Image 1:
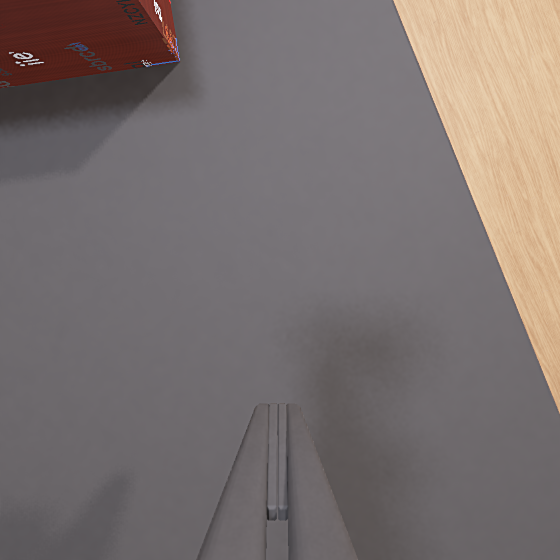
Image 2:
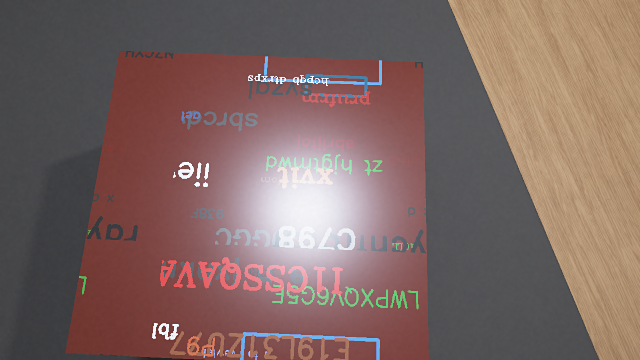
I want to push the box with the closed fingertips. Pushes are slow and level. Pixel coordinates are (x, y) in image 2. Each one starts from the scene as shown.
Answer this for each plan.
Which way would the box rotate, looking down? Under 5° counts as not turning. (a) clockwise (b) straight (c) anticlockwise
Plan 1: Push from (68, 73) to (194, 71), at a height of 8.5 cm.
a
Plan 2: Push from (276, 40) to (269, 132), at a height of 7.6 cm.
b
